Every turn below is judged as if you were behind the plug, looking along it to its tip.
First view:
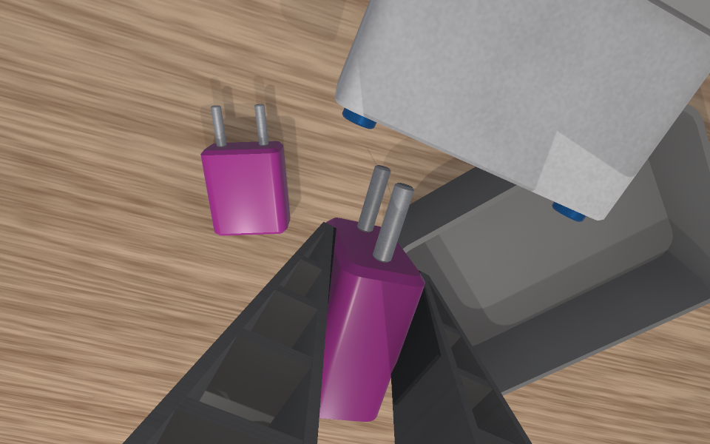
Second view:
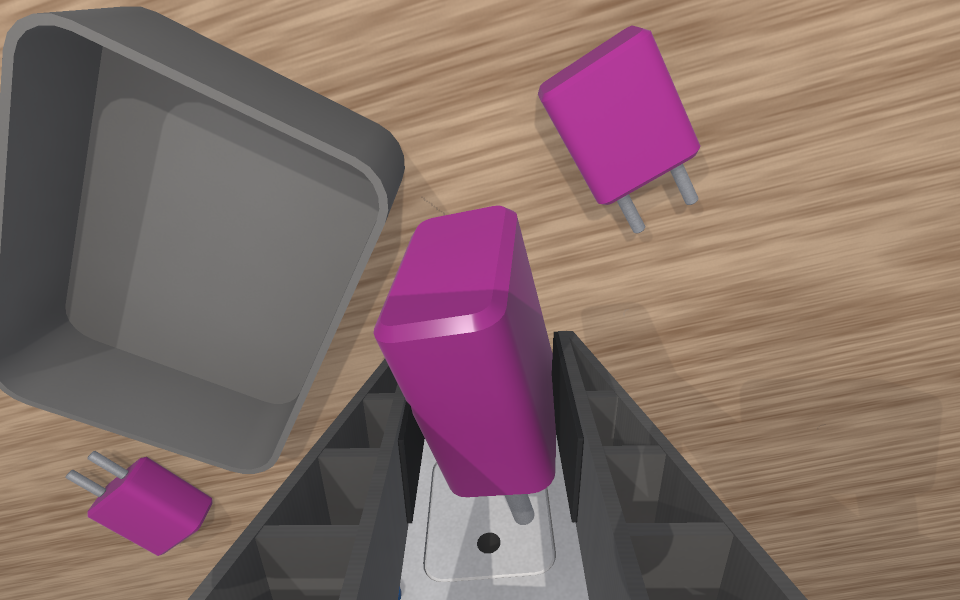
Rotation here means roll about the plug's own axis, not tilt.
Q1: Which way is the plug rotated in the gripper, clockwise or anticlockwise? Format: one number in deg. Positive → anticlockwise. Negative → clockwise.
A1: -6
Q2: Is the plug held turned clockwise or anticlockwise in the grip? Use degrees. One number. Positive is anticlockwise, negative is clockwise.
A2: -6
